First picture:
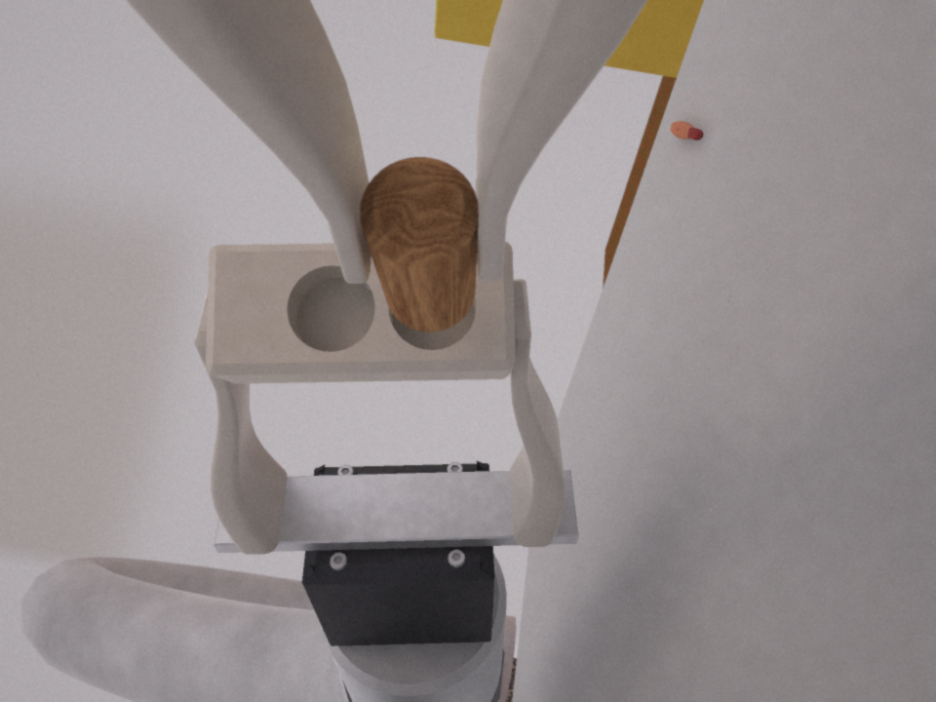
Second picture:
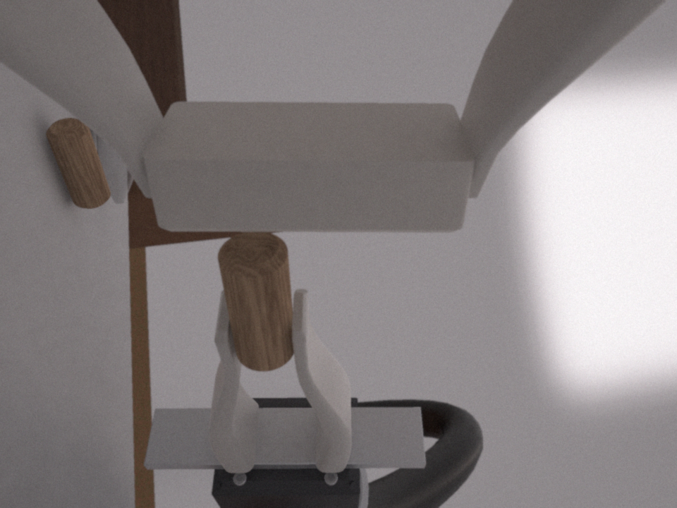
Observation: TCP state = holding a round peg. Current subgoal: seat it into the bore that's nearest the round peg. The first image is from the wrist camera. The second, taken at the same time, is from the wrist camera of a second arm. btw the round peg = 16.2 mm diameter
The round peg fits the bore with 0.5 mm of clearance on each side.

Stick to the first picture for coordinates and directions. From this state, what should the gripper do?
Swing the round peg's back end 5° down in the image, pivoting on its leading end. Then push it straight in.
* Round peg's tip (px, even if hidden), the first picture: (430, 291)
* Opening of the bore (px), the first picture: (432, 306)
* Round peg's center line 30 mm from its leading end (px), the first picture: (421, 229)
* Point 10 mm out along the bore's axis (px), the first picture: (430, 295)
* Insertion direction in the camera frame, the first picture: [-0.02, 0.15, 0.99]
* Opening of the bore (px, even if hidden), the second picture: (247, 203)
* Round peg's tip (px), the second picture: (252, 247)
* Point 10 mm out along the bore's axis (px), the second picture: (251, 240)
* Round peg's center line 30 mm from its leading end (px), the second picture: (263, 332)
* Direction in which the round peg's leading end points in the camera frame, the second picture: [0.00, -0.74, -0.67]
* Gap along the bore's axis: 12 mm
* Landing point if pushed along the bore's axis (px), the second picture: (247, 202)
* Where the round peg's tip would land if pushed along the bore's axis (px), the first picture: (432, 305)
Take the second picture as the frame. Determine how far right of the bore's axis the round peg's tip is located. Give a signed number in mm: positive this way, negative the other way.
0
